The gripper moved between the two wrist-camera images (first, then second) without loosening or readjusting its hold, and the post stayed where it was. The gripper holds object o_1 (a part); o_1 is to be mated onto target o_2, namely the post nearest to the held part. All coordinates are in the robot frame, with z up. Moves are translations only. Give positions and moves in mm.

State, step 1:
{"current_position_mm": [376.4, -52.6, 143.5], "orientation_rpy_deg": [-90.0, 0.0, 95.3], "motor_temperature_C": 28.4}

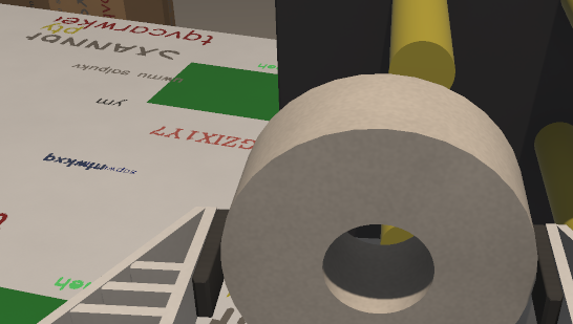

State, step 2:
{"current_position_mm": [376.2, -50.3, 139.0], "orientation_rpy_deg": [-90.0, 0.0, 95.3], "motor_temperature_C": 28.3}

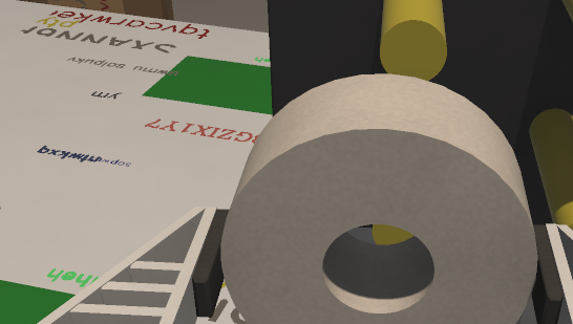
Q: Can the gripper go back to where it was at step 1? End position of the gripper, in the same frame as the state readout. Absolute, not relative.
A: [376.4, -52.6, 143.5]
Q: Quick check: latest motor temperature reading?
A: 28.3 C
